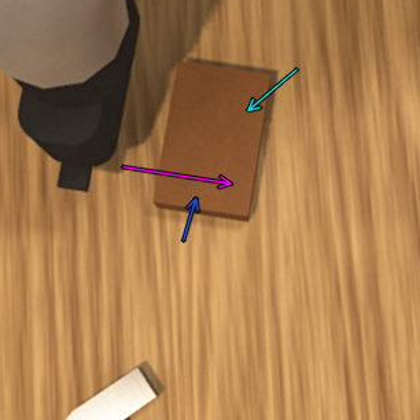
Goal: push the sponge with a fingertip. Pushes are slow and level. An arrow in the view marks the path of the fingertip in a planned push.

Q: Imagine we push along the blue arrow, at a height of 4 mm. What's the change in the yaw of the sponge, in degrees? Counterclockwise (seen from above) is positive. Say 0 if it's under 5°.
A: 0
